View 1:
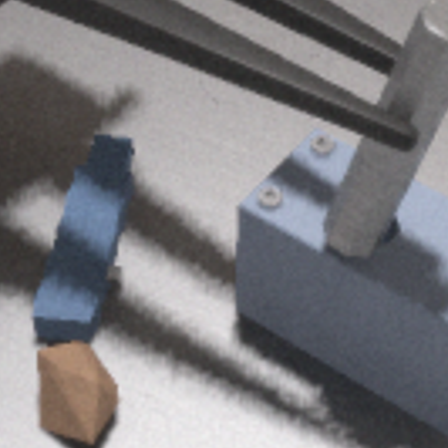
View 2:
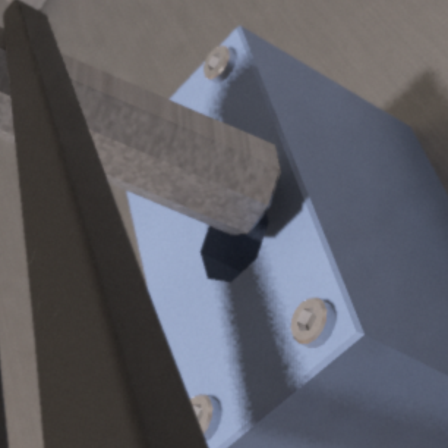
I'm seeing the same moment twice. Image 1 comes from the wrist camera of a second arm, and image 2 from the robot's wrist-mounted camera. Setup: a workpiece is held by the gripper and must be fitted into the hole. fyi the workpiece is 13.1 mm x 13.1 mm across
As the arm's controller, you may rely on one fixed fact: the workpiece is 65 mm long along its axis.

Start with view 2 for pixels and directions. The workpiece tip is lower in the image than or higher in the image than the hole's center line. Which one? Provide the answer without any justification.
higher
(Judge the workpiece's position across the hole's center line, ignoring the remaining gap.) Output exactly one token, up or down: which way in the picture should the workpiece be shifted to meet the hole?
down
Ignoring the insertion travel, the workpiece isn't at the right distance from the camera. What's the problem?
It's too close to the camera.
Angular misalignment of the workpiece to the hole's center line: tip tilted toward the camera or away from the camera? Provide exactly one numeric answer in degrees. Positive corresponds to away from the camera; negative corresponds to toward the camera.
-14
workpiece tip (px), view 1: (350, 236)
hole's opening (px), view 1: (370, 223)
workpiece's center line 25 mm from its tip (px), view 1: (386, 160)
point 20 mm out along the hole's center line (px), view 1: (378, 165)
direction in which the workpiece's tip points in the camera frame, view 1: [-0.34, 0.71, 0.61]
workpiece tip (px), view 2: (256, 191)
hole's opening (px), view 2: (233, 237)
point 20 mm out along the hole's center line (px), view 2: (126, 182)
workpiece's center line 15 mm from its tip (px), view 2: (161, 151)
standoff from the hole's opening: 3.3 mm
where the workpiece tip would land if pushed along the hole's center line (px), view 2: (274, 200)
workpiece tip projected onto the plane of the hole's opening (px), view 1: (349, 245)
